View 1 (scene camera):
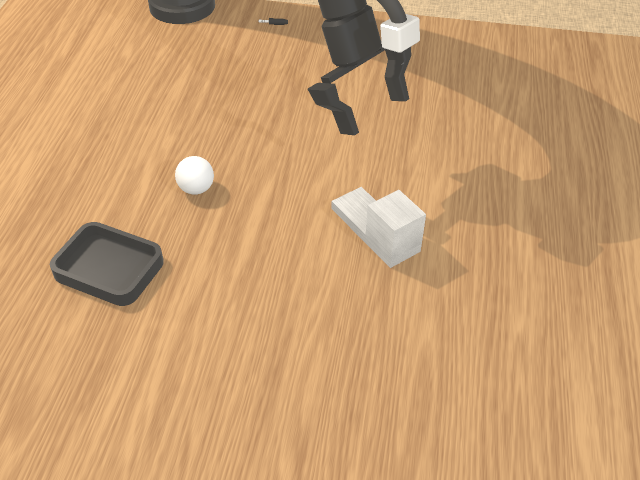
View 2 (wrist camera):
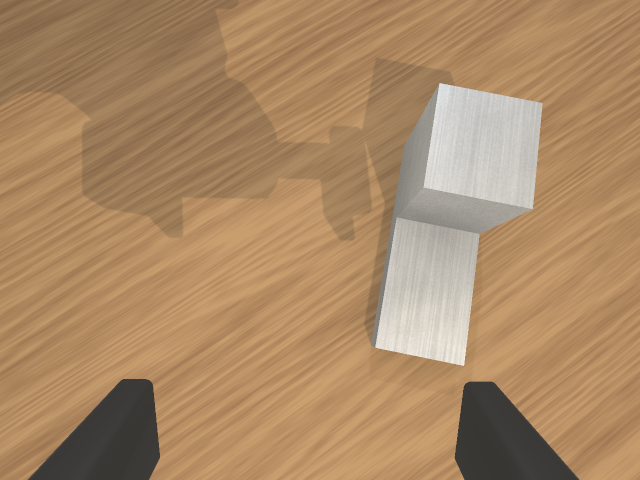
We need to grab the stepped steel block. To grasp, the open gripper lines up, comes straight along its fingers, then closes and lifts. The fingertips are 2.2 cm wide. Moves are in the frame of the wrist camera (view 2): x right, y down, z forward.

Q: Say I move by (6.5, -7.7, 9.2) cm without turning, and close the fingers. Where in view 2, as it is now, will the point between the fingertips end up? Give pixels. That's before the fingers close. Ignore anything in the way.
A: (453, 163)

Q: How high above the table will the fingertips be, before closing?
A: 0.9 cm

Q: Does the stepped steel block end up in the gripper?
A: Yes

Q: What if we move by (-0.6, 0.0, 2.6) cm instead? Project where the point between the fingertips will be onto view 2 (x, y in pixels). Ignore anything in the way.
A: (292, 379)
